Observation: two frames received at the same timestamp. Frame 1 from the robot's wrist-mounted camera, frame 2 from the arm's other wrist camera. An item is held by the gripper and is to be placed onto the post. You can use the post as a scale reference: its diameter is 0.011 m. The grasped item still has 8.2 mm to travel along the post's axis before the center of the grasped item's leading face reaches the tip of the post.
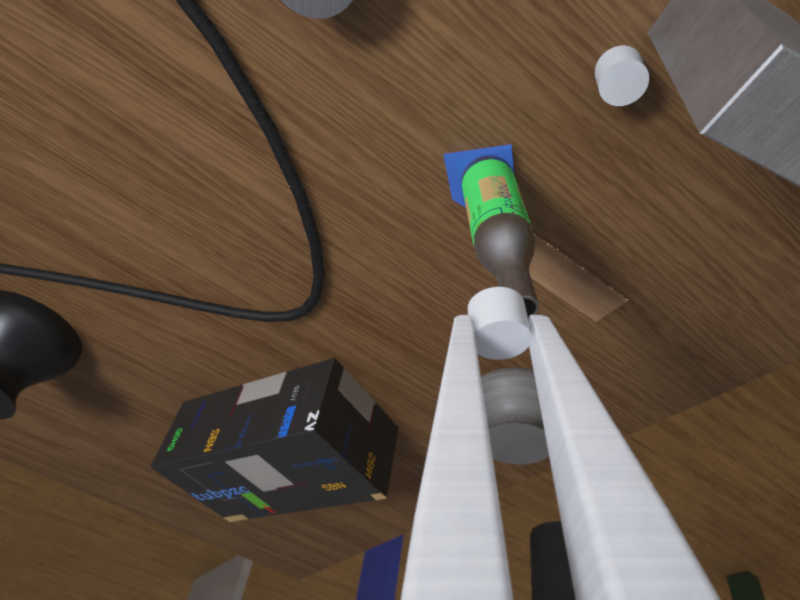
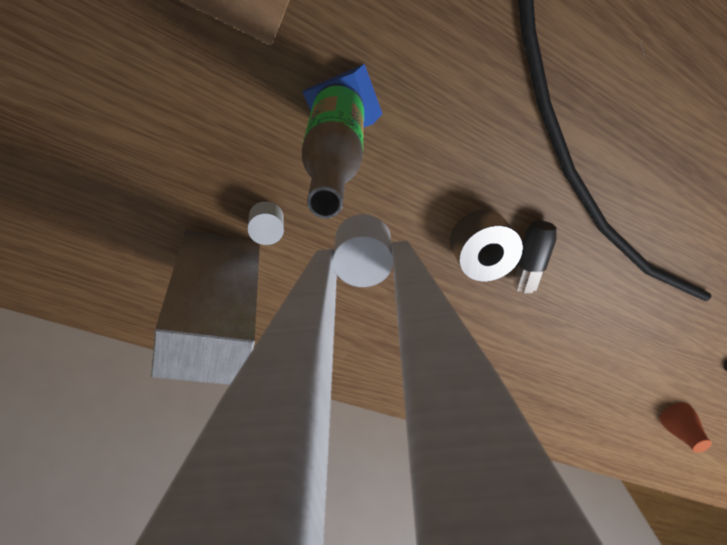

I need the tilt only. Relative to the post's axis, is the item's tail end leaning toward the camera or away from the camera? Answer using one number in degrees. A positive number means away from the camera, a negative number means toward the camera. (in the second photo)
-3.5
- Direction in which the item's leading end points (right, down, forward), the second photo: [0.00, -0.55, 0.83]
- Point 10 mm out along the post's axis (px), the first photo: [527, 331]
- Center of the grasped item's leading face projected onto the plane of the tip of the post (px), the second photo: [363, 224]
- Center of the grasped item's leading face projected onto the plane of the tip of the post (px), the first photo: [491, 288]
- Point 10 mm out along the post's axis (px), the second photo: [322, 220]
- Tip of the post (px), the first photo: [522, 309]
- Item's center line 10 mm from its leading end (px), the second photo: [362, 256]
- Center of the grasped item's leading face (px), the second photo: [363, 238]
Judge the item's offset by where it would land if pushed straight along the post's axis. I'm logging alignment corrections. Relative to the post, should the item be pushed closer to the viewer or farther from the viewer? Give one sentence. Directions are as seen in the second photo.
It should be pushed closer to the viewer.
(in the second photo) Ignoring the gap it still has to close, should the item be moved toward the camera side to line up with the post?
Yes
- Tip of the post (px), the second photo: [325, 203]
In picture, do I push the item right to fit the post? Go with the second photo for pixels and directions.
No
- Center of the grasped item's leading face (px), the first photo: [495, 306]
